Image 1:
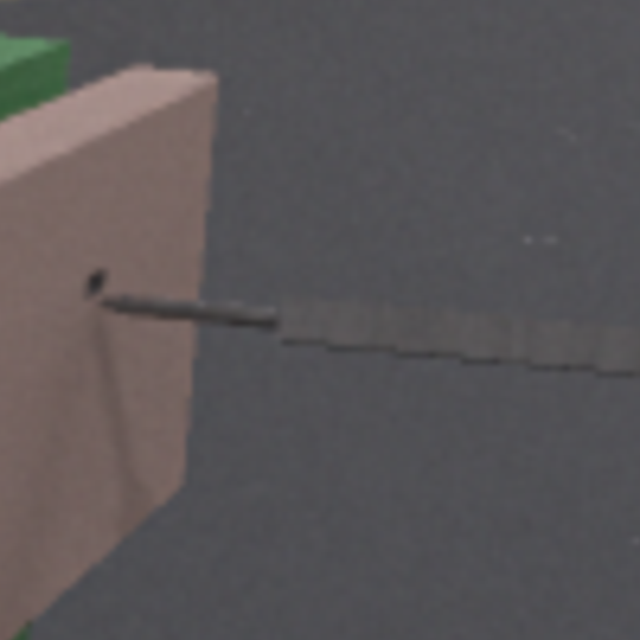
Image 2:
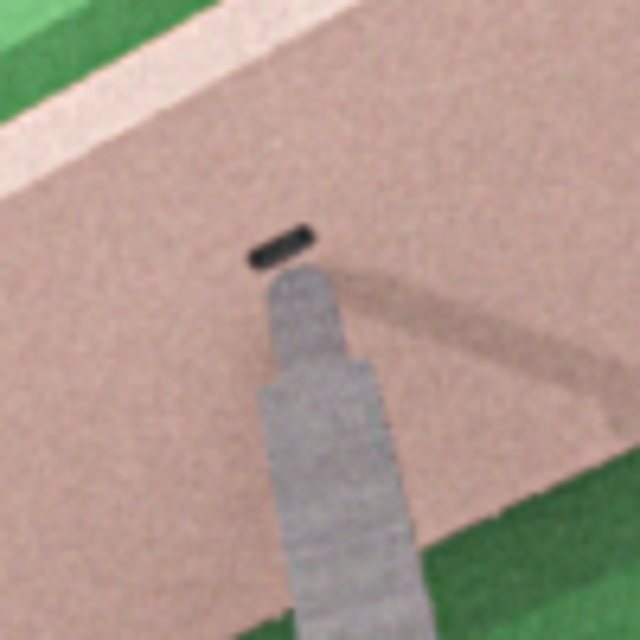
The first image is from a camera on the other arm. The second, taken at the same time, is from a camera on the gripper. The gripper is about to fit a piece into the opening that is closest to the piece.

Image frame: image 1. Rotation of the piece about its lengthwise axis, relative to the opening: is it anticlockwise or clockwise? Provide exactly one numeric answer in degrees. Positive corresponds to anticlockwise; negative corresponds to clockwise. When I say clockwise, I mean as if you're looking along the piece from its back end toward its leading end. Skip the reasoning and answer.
-16

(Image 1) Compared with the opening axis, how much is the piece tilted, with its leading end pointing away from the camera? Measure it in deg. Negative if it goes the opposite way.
-5

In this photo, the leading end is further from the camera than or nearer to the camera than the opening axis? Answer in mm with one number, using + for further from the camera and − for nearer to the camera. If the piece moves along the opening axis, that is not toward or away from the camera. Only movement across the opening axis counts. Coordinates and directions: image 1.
0.4
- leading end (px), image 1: [103, 303]
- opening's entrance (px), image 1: [95, 283]
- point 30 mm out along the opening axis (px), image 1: [560, 339]
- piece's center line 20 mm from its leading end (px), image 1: [410, 331]
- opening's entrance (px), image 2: [281, 248]
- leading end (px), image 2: [295, 272]
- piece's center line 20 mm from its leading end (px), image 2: [338, 483]
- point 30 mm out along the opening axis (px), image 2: [296, 611]
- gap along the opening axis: 0.6 mm
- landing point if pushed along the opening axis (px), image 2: [295, 265]
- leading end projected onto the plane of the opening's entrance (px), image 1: [94, 302]
